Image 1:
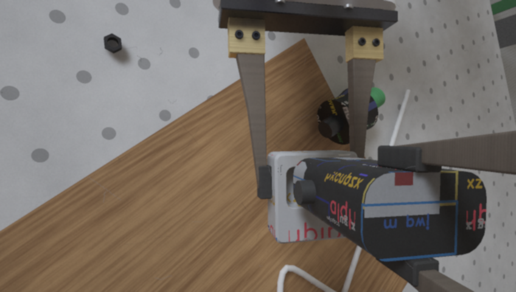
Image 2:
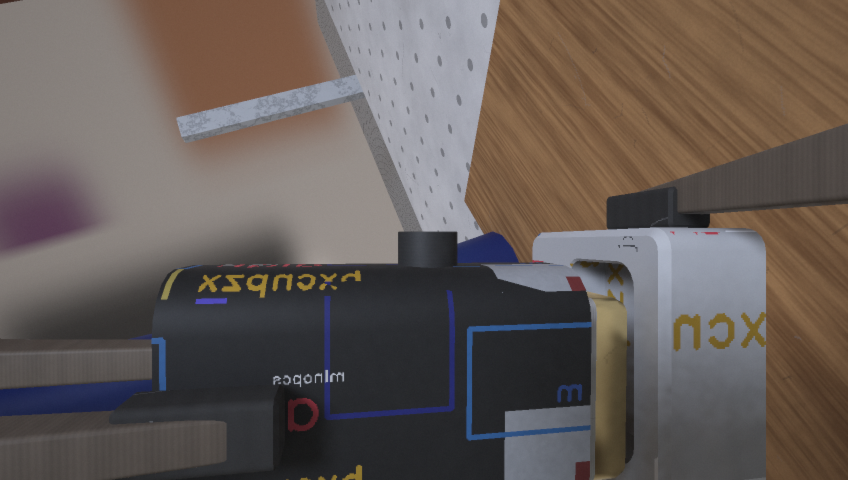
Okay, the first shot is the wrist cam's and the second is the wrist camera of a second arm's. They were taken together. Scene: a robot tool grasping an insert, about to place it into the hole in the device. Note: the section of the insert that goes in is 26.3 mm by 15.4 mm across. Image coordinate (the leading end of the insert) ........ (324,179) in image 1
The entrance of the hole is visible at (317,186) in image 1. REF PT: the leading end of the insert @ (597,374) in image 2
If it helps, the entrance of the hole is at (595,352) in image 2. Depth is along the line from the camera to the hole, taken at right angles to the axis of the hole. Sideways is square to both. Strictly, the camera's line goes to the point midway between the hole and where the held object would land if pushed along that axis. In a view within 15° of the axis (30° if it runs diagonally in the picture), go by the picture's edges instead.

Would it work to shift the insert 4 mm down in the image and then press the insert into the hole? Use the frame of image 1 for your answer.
Yes. It's already straight, so go ahead.
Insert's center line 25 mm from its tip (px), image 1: (352,189)
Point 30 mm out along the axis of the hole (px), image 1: (350,200)
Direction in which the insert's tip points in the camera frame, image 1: [-0.20, -0.03, 0.98]
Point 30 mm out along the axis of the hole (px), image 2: (419,360)
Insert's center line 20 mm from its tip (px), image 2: (476,381)
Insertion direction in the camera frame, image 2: [0.98, 0.00, 0.19]
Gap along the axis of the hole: 2 mm
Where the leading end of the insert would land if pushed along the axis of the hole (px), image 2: (607,374)
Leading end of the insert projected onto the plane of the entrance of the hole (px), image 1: (322,179)
